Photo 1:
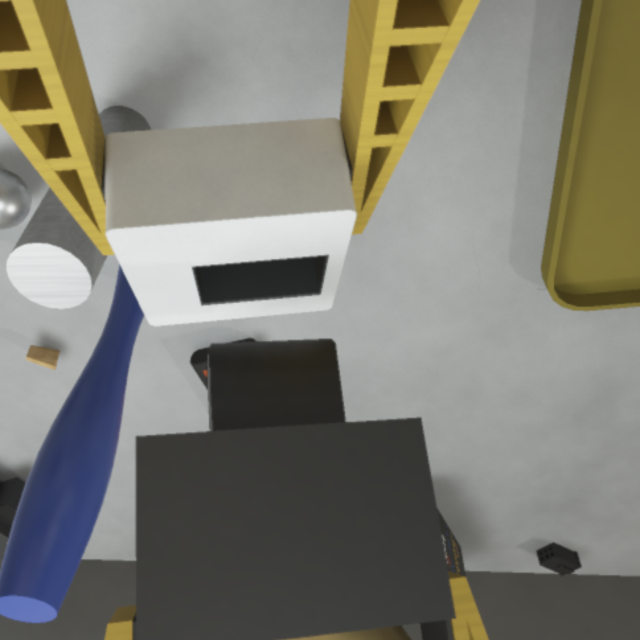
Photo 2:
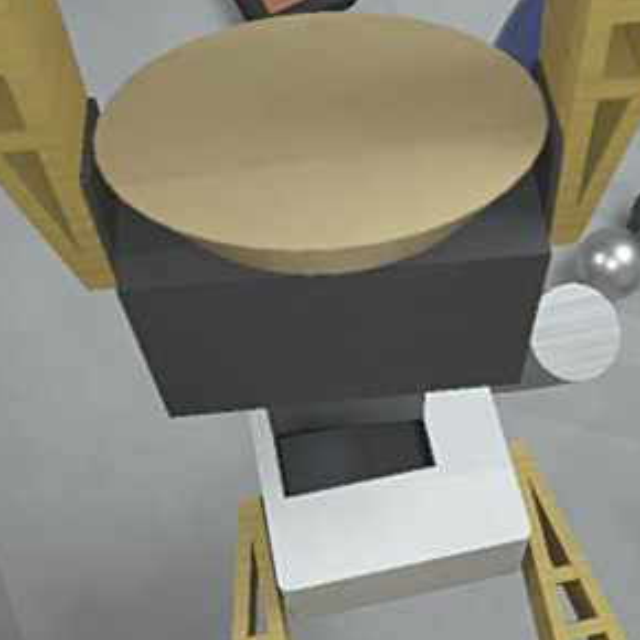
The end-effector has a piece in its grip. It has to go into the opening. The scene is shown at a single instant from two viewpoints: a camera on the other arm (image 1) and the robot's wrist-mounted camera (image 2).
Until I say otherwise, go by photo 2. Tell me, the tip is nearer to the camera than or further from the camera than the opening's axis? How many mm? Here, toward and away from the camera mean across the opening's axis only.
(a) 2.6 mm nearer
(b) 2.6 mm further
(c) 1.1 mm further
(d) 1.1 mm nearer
b
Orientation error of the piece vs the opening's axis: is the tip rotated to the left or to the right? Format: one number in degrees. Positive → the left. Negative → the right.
1
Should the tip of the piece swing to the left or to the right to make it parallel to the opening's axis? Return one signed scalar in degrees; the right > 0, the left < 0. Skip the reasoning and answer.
1
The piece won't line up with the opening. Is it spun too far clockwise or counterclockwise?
It's spun 6° too far clockwise.
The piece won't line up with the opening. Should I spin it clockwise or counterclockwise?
Spin it 6° counterclockwise.
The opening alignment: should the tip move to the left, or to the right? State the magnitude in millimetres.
0.0 mm
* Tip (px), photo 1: [267, 354]
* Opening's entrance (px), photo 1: [261, 281]
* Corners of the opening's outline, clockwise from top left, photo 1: [193, 267], [326, 255], [319, 294], [203, 305]
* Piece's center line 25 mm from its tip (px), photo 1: [277, 462]
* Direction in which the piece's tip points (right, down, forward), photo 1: [-0.09, -0.93, 0.36]
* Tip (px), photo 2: [343, 380]
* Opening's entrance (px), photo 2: [349, 431]
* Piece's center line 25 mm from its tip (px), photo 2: [338, 310]
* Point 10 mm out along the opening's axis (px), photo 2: [347, 410]
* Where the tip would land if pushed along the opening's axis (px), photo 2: [348, 420]
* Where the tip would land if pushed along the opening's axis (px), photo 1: [260, 286]
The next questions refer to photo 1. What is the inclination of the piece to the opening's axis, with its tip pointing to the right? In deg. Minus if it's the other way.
1
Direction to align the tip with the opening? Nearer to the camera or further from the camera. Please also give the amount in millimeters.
2.6 mm nearer
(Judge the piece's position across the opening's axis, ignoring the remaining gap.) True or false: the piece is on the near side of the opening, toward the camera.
False
